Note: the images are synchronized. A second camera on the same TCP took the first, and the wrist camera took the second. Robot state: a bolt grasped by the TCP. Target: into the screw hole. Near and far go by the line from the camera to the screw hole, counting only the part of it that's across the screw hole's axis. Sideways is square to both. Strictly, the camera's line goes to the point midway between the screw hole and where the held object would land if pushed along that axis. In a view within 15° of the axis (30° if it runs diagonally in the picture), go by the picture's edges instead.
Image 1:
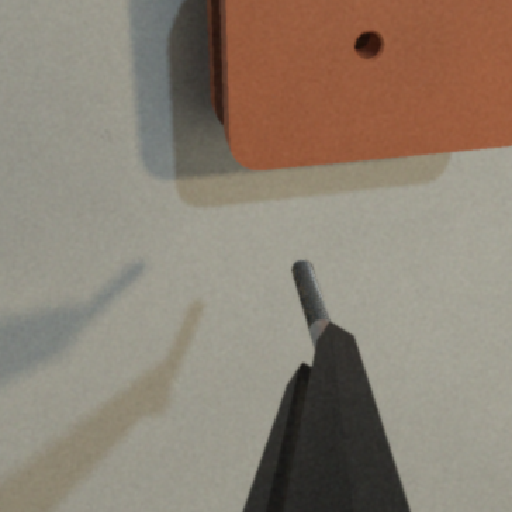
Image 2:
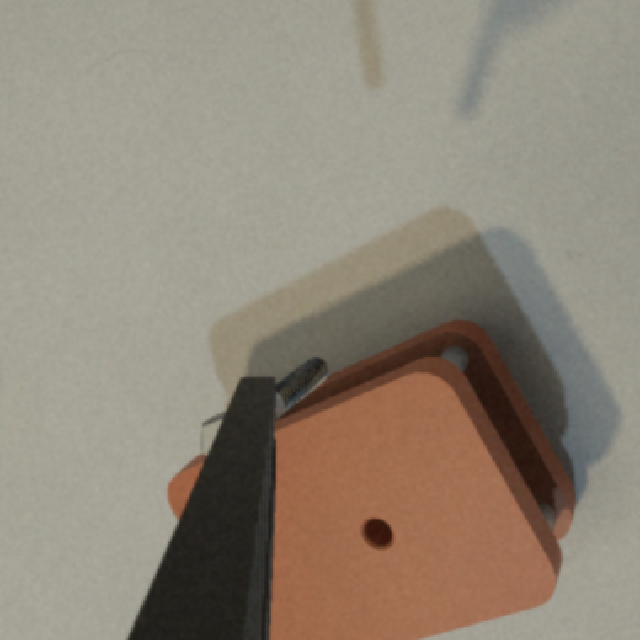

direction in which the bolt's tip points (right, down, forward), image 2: [0.38, -0.09, 0.92]
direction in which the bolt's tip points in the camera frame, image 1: [-0.26, -0.46, 0.85]
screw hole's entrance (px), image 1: (368, 46)
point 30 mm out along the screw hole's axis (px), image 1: (429, 98)

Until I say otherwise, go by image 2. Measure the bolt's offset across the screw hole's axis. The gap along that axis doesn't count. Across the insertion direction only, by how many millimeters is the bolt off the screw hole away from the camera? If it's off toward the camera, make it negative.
-31.3 mm

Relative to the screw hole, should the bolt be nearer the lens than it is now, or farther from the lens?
Farther
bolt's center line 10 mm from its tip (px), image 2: (291, 389)
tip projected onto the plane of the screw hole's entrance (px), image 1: (278, 217)
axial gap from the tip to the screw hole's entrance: 19.3 mm
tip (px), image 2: (317, 368)
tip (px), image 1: (301, 267)

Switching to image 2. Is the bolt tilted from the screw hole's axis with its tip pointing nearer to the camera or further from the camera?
further

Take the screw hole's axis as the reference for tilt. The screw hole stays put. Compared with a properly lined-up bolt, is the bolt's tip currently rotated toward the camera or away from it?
The tip is rotated 4.9° away from the camera.
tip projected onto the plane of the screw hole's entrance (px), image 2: (360, 325)
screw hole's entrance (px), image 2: (377, 533)

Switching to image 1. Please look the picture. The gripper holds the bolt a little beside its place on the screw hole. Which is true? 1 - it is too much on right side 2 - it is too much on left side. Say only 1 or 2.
2

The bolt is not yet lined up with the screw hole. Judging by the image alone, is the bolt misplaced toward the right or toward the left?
Toward the left
